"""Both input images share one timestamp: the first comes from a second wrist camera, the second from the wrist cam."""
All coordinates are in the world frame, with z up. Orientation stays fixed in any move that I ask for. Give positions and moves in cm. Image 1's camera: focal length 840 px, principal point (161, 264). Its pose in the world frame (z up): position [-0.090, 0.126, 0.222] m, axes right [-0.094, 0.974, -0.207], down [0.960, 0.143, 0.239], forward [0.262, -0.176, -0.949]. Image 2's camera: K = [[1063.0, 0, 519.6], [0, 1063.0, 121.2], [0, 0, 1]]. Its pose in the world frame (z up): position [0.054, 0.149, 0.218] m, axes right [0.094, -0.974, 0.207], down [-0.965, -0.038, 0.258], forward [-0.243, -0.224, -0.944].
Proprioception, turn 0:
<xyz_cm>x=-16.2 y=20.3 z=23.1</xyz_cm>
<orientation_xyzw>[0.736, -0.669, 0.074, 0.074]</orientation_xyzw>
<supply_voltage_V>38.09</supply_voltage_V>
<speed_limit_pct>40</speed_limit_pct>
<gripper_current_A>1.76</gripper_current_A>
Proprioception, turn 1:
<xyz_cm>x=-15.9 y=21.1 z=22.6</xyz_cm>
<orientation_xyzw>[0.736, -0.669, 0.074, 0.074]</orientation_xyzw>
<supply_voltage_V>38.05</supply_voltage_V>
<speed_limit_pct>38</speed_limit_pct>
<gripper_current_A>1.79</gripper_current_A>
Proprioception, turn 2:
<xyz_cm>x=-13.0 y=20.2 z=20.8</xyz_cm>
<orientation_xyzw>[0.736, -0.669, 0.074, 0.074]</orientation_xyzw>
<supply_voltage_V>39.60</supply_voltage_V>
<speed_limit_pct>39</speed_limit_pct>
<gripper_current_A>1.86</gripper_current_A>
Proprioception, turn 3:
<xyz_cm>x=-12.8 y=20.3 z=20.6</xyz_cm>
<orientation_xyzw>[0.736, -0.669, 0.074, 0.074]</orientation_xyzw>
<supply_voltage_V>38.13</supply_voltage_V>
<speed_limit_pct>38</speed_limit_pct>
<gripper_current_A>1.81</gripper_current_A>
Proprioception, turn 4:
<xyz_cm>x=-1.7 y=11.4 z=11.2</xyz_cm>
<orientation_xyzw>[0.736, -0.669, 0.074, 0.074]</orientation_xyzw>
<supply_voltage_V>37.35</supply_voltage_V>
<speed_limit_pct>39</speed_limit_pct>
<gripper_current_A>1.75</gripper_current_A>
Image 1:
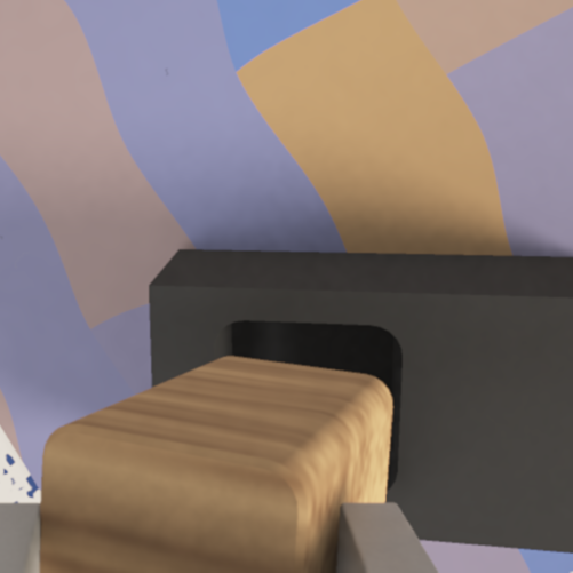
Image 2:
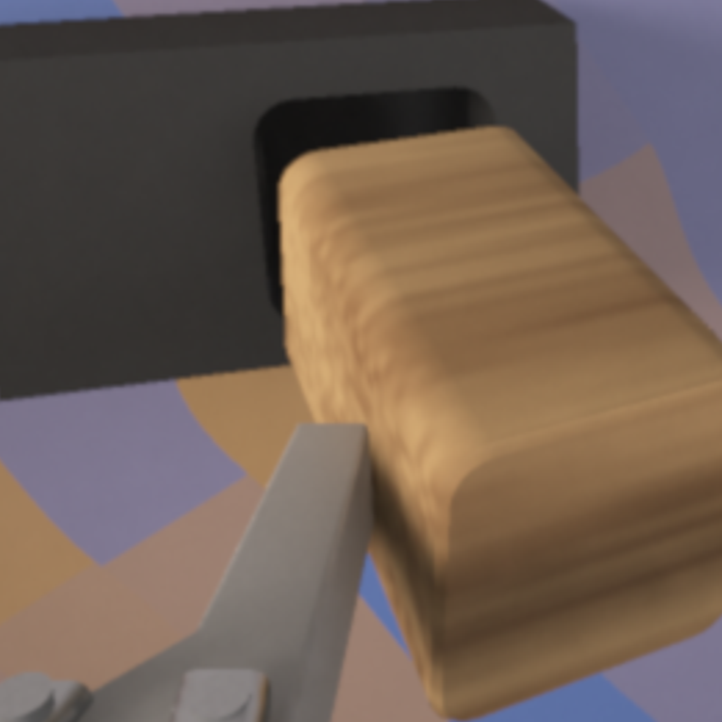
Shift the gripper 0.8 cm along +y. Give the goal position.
x=-1.7 y=12.2 z=11.2

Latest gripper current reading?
1.75 A

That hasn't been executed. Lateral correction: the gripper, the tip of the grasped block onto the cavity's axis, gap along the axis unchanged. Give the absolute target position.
x=-1.8 y=11.6 z=11.2
